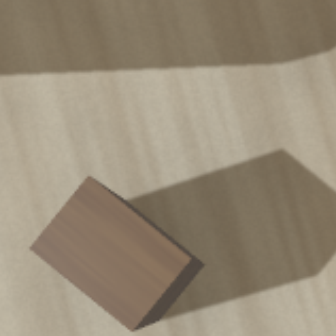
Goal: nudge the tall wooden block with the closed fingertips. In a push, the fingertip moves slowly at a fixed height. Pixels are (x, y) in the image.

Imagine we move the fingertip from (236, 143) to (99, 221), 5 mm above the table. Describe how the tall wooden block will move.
It slides, and turns counterclockwise by about 35° (seen from above).
